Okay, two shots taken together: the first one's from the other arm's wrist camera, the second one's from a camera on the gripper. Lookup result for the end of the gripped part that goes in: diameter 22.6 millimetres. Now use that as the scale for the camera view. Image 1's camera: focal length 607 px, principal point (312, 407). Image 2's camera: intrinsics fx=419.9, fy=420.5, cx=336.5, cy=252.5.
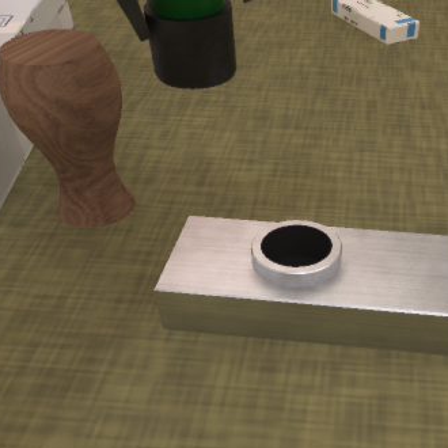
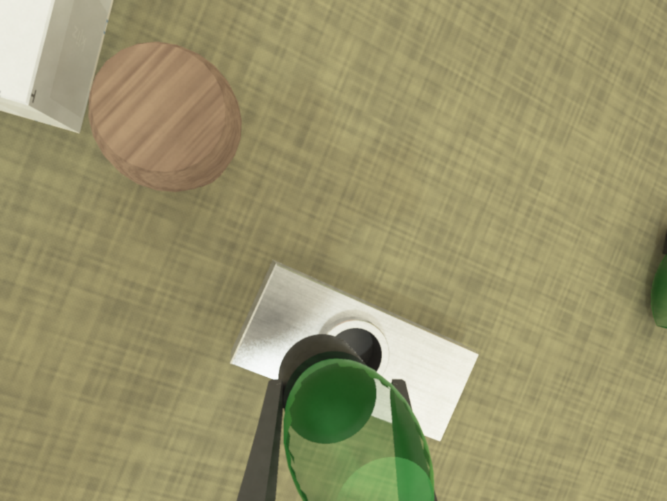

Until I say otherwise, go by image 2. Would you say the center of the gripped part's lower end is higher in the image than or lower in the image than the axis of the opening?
Higher
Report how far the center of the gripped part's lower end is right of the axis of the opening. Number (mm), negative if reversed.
-23.9
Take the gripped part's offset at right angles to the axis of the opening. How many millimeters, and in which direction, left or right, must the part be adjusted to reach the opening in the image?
23.9 mm, right
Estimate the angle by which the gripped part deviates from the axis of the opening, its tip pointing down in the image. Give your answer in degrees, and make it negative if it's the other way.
0
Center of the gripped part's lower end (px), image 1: (196, 72)
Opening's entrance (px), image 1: (296, 245)
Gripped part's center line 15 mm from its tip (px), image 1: (188, 10)
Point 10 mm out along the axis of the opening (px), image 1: (295, 219)
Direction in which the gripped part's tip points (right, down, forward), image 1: [-0.01, 0.64, 0.77]
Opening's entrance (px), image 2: (354, 356)
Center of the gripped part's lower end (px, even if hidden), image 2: (319, 373)
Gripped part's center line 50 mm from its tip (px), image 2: (375, 486)
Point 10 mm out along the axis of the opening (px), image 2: (360, 364)
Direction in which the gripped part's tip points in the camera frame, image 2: [-0.22, -0.08, 0.97]
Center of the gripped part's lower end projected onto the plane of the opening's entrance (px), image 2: (295, 326)
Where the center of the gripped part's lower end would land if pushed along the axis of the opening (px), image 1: (218, 234)
